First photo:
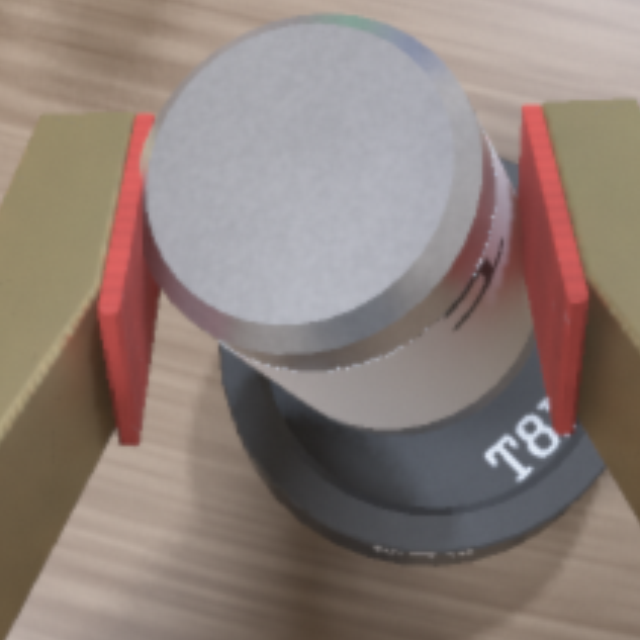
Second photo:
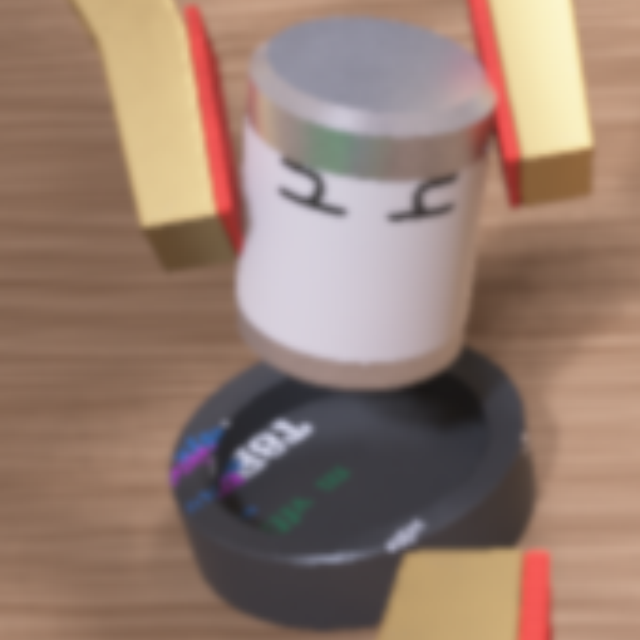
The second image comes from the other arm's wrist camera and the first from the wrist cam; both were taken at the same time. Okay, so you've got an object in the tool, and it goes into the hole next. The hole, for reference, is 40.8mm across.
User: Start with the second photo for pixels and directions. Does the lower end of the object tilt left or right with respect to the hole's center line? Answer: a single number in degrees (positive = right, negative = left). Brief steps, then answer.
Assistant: Lower end at [350, 334]
30 mm back along its center line: [368, 142]
If it were straight, that would be at [306, 146]
The difference has a component of 61.4 px right
At about 7.79 px/mm, that's 61.4 / 7.79 = 7.9 mm
Its top leans asin(7.9 / 30) = 15° that way, so its lower end points left
Answer: -15
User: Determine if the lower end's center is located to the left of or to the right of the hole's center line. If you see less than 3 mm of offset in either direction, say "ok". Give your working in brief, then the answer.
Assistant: Lower end at [350, 334], hole at [347, 435]
Gap along the axis ≈ 17.6 mm
Pushed straight in, it lands at [372, 431]
Its miss has a component of 25.6 px right
Scale that way ≈ 6.94 px/mm
Offset = 25.6 / 6.94 = 3.7 mm
Answer: right
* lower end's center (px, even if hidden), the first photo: [408, 299]
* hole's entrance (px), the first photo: [433, 341]
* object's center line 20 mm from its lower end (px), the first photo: [360, 244]
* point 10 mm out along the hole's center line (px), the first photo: [438, 318]
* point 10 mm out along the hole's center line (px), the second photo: [334, 381]
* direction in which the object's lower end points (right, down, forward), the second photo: [-0.17, 0.80, 0.57]
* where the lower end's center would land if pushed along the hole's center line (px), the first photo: [403, 341]
